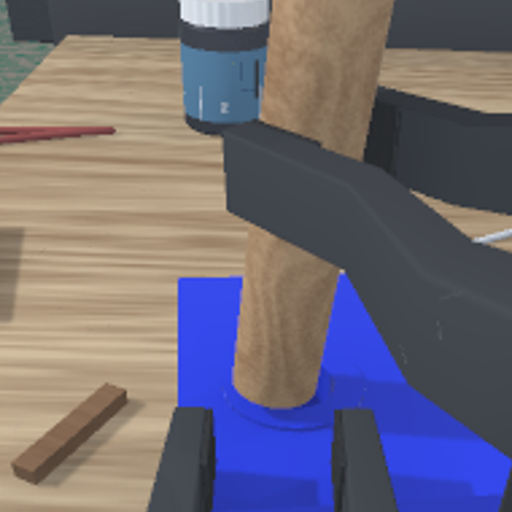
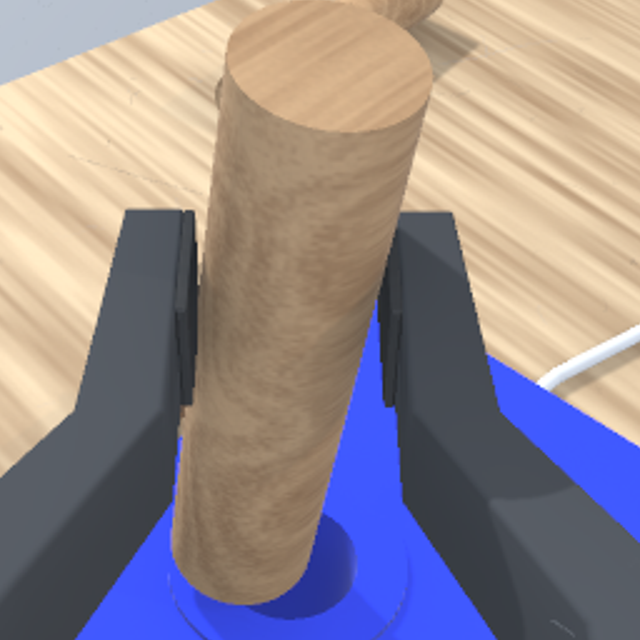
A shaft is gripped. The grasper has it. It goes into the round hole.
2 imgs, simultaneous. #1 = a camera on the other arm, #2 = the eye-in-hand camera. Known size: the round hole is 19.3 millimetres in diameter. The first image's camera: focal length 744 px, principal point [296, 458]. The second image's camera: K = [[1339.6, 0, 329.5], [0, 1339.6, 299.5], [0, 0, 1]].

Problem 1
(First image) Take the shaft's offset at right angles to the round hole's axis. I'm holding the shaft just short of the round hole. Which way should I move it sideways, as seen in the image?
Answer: Right.

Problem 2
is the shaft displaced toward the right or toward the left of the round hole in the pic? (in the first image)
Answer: toward the left

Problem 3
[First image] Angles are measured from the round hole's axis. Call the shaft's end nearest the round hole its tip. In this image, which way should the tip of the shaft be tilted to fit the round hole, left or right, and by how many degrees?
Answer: Right, 6.2 degrees

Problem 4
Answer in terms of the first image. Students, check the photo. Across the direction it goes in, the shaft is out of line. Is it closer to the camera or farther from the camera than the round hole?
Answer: Closer

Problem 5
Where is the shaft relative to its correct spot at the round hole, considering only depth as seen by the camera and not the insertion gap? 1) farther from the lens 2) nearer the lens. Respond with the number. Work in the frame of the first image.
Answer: 2
